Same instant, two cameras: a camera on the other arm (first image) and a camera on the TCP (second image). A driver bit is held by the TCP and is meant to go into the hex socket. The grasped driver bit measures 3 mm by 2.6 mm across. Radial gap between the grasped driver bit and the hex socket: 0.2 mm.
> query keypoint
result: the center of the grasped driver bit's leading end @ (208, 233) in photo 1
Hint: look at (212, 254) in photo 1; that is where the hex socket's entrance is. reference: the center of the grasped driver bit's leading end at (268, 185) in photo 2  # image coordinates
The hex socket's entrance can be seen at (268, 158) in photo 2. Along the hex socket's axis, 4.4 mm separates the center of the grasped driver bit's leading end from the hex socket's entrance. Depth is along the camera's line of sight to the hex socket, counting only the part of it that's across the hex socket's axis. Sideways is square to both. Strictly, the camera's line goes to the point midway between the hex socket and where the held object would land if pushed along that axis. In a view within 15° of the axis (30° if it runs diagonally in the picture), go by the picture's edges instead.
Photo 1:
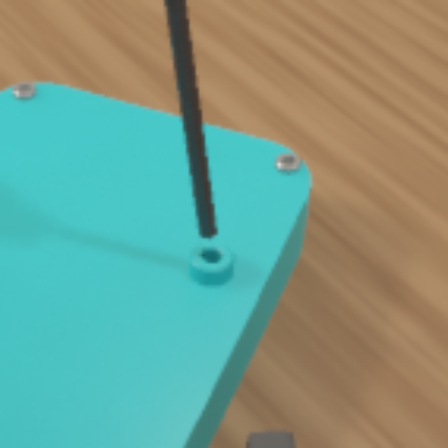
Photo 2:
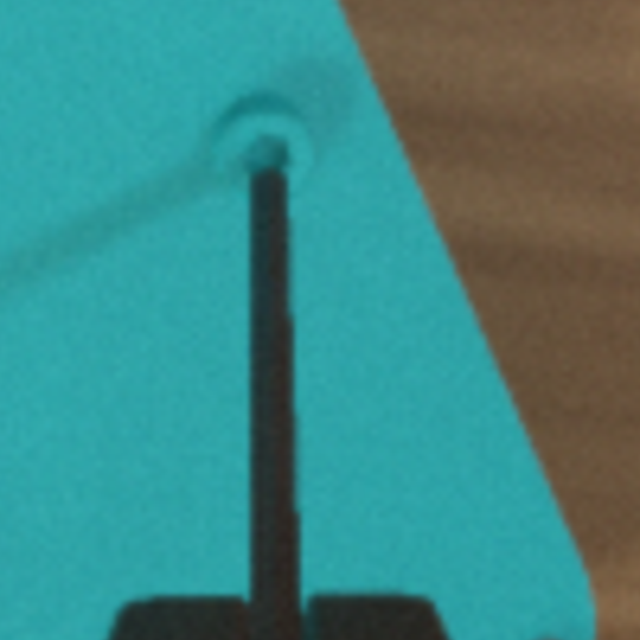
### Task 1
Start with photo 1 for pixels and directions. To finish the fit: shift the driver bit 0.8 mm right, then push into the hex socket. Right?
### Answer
Not yet. Swing the driver bit's back end 9° right and 3° to the near side, pivoting on its tip. Turn it 22° counterclockwise, as seen from its back end. Then make that move, and slide it straight in.
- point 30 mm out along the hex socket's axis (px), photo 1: (221, 102)
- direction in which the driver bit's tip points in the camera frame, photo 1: [0.12, 0.85, 0.51]
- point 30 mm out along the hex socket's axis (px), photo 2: (344, 317)
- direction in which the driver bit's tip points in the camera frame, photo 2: [0.01, -0.31, 0.95]
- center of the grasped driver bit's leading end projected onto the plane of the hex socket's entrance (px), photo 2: (258, 164)
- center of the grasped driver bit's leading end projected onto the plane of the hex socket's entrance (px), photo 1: (207, 253)
